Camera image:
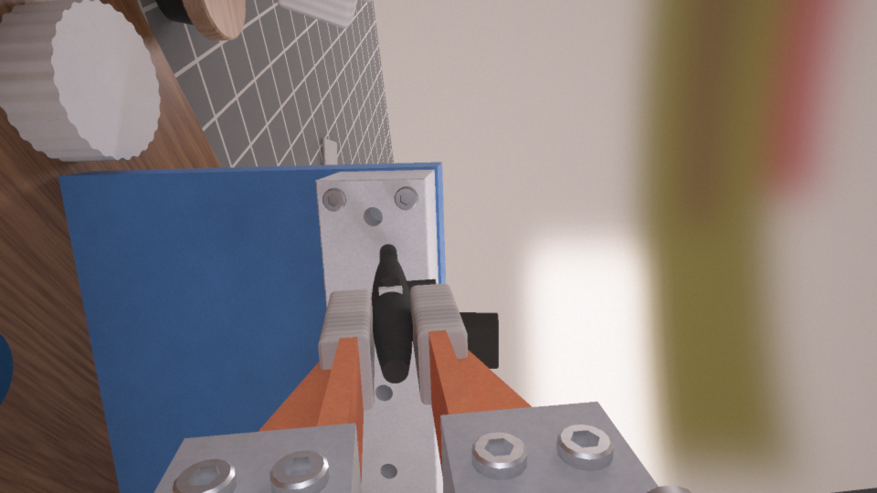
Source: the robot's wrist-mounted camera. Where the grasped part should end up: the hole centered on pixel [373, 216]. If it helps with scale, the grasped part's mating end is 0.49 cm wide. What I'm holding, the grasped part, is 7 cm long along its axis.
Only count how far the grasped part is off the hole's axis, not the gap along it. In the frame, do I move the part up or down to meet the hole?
up

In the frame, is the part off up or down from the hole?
down

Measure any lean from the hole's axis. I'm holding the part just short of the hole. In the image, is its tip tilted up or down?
Up

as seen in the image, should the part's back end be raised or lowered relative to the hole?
it should be raised.

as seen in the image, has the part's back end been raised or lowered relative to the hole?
it's been lowered.

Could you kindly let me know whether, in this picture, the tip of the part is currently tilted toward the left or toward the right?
The tip is tilted toward the left.

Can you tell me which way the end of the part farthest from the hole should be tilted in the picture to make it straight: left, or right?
Left

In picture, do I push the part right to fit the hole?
No
